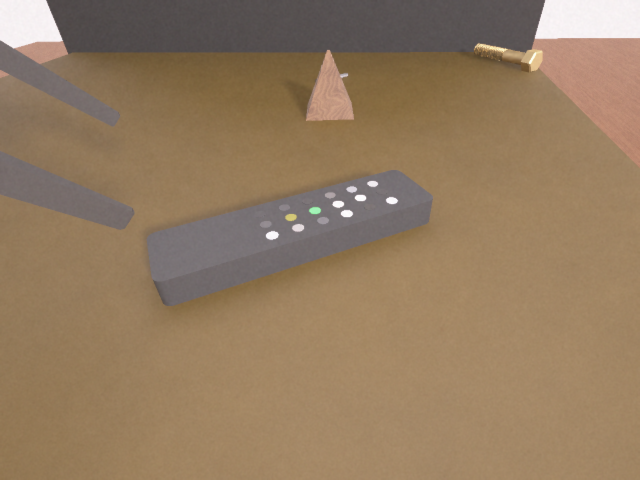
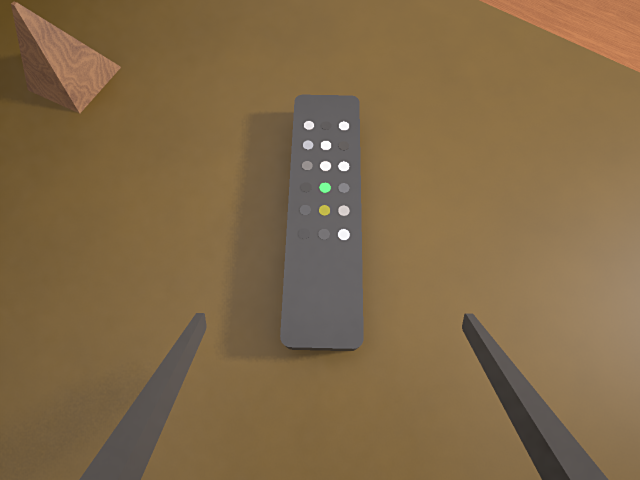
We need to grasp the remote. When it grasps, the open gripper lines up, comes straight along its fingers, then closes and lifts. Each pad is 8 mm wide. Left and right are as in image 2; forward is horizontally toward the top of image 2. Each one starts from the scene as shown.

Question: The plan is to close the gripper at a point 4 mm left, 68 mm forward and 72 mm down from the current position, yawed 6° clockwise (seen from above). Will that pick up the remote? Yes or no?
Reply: Yes

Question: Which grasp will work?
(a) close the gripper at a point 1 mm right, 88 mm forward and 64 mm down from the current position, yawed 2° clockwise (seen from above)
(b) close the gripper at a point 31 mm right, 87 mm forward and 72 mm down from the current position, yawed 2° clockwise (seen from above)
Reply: (a)

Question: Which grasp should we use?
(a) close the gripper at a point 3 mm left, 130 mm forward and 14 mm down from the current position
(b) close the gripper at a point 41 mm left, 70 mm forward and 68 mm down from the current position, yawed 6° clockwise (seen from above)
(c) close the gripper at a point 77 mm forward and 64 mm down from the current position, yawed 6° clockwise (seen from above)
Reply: (c)

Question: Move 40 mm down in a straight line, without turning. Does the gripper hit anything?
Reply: No.

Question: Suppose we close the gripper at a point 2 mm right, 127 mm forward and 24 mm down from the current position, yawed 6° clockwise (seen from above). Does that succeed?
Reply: No.

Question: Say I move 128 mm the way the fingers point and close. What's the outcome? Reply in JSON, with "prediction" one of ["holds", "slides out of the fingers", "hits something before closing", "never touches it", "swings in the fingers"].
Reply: {"prediction": "hits something before closing"}
